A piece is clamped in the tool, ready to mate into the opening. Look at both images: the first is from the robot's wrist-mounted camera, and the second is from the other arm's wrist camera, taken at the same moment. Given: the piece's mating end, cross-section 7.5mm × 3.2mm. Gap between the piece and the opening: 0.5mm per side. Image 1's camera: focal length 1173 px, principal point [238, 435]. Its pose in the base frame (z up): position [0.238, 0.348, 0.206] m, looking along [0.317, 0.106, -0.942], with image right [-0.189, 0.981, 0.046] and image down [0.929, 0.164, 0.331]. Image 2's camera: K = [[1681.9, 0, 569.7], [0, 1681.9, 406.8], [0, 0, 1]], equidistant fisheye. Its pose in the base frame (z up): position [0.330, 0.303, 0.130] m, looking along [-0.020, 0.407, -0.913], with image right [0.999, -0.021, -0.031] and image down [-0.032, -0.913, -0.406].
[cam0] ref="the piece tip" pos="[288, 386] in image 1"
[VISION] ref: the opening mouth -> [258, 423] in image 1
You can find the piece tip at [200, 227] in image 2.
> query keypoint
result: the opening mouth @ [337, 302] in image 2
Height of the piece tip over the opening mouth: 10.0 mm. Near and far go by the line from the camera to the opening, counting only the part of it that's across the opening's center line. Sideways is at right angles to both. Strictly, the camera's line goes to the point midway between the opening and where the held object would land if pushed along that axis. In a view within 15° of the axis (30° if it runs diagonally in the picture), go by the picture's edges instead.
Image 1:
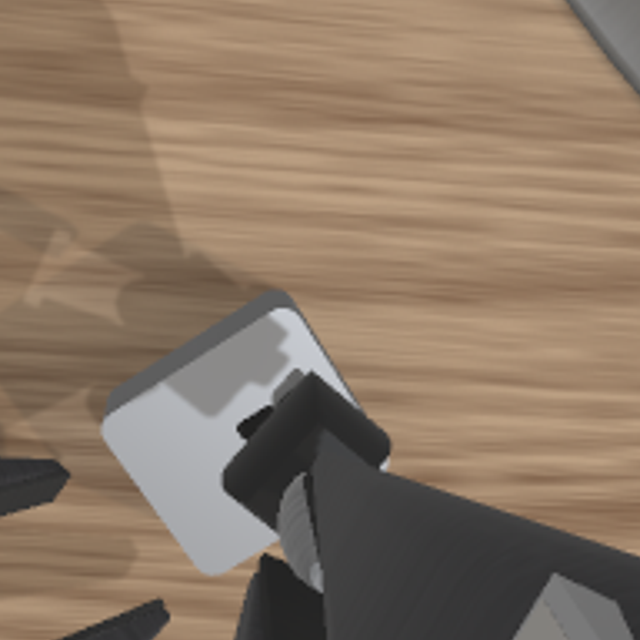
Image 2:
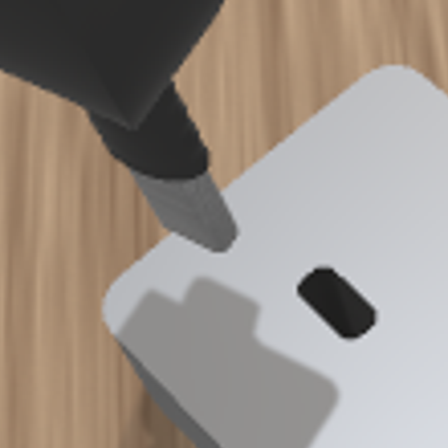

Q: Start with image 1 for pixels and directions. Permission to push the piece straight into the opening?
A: No. Swing the piece's tail end 3° farther from the camera, pivoting on its leading end. Twist it 17° clockwise, as seen from its tail end. Move the piece 7 mm left and 9 mm farther from the camera. Then guide it straight in.
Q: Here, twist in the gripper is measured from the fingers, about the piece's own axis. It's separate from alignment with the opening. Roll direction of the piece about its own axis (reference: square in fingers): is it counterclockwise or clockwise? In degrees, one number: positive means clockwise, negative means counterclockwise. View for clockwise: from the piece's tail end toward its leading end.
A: 14
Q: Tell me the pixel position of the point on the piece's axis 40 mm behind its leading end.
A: [304, 455]
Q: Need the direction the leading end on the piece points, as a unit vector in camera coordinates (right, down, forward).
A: [-0.02, -0.29, 0.96]
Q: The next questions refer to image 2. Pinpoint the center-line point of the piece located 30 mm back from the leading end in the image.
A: [96, 39]
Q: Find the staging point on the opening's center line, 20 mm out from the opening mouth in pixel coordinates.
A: [299, 189]
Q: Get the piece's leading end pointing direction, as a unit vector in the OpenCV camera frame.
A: [0.07, 0.37, 0.93]
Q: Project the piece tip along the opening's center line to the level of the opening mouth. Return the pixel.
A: [224, 280]
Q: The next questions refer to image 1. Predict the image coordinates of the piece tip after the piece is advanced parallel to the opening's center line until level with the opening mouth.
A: [284, 371]
